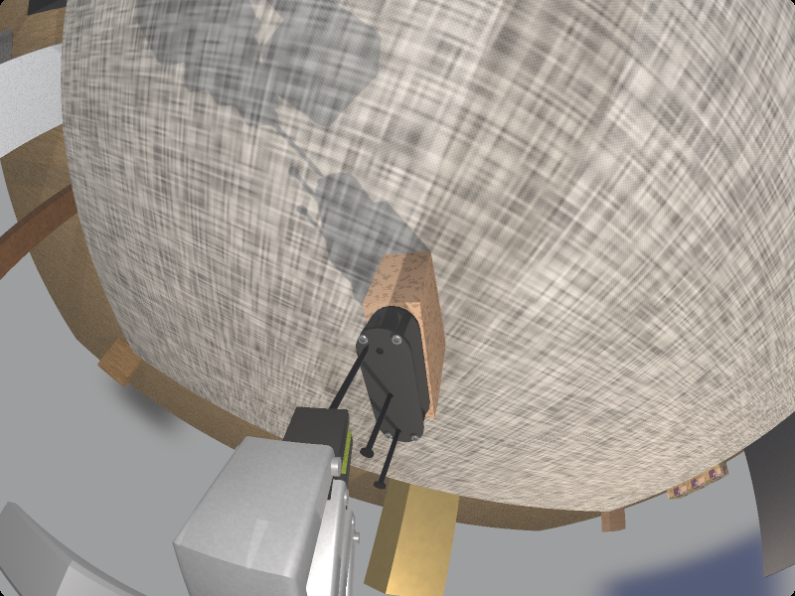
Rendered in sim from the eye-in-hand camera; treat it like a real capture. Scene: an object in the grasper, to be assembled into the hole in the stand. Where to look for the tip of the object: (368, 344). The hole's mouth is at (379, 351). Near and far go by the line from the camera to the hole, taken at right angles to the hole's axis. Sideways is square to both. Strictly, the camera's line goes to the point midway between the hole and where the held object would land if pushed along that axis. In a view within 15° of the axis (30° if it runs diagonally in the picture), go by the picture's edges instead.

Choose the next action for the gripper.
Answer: Tilt the object's back end 4° closer to the camera, pivoting on its tip. Move the object 5.9 mm right and 3.2 mm farther from the camera. Then push it straight in.
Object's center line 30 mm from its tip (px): (342, 392)
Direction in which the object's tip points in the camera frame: [0.27, -0.49, 0.83]
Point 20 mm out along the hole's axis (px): (365, 378)
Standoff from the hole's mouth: 3.7 mm
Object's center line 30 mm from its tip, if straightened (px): (343, 388)
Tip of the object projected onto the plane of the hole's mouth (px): (370, 340)
